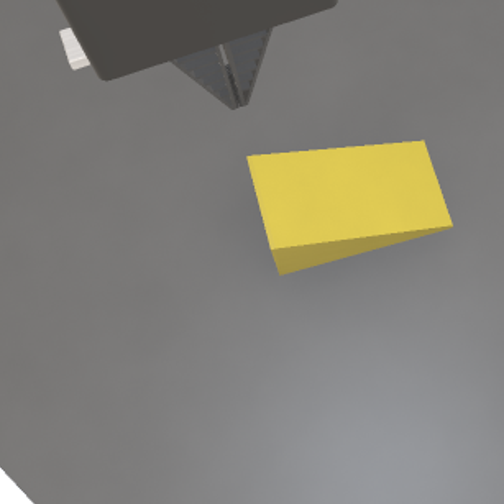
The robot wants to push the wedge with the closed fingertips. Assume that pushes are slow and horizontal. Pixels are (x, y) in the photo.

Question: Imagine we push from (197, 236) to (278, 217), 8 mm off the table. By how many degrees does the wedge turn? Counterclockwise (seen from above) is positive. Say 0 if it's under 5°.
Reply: 0

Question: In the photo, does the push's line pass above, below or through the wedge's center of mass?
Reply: Through it

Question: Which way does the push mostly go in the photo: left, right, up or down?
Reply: right
